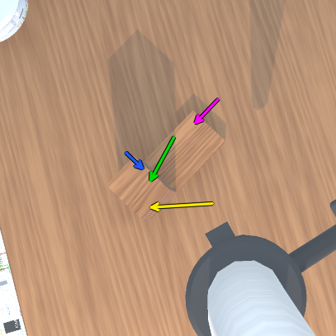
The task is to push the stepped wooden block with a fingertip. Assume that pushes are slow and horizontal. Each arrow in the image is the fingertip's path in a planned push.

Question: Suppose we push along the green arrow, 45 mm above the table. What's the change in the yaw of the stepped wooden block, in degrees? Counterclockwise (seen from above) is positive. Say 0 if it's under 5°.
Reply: 0
